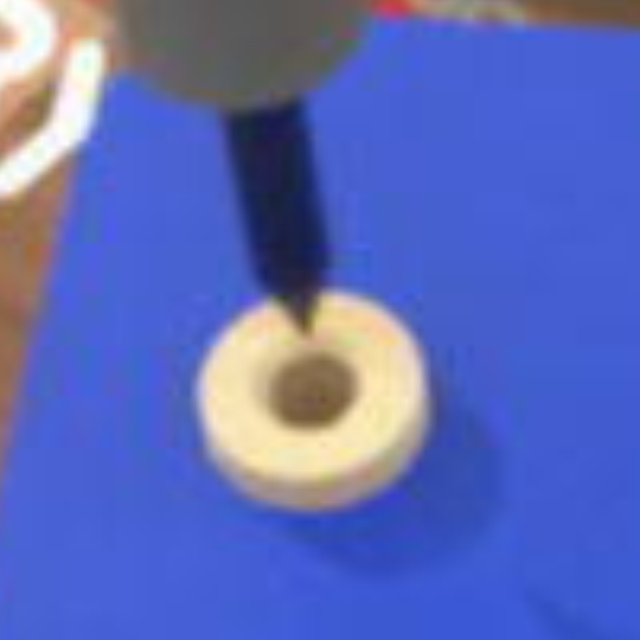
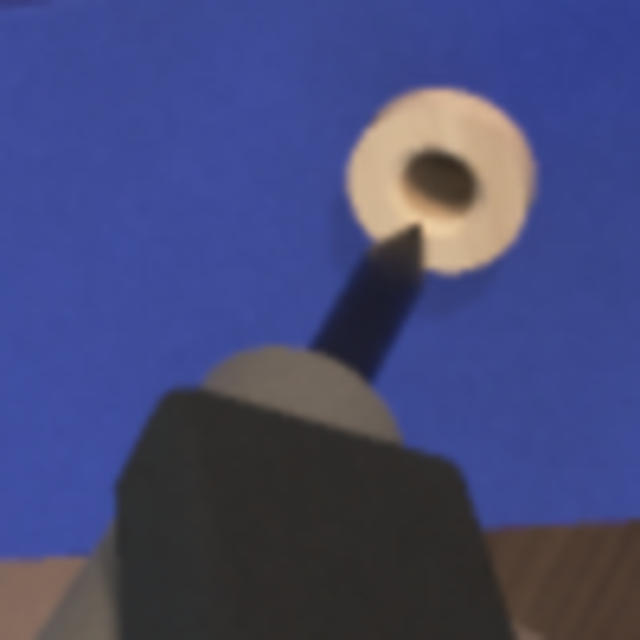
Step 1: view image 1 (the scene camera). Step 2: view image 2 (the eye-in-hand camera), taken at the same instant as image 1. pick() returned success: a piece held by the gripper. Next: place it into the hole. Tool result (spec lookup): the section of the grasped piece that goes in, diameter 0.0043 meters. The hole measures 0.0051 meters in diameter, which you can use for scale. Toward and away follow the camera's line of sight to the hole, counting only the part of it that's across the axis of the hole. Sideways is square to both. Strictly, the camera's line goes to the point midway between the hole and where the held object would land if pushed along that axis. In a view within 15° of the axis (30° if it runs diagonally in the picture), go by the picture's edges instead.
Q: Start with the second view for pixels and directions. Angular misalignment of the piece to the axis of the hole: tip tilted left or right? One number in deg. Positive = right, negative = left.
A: 0.0
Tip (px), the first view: x=305, y=332
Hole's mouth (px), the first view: x=311, y=383

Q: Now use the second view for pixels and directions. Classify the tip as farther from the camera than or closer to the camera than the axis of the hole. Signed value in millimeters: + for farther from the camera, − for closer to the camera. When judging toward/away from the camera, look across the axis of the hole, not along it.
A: 0.2
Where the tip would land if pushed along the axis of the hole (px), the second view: x=436, y=193
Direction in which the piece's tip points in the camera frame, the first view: [0.02, 0.64, 0.77]
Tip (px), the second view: x=418, y=226
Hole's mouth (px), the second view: x=435, y=190
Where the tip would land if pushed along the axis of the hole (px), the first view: x=315, y=383
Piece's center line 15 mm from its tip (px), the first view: x=271, y=159
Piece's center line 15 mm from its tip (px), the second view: x=354, y=340
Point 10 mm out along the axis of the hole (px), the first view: x=289, y=273
